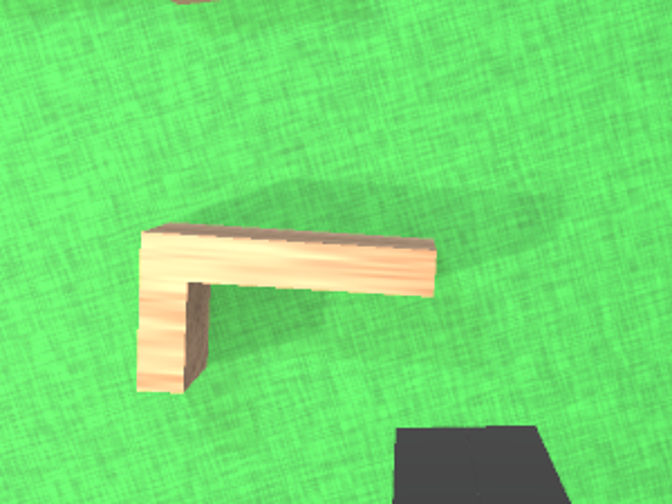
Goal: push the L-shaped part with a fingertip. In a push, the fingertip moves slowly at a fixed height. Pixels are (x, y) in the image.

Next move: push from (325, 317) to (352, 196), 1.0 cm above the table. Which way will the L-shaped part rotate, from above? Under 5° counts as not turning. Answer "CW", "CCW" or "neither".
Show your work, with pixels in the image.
In the image, it goes mostly up.
The center of mass is at (261, 276). Projected to the push's height, it's at (264, 273).
The push's line passes right of the center of mass.
Pushing up, right of the center of mass, turns it counterclockwise.
Answer: CCW
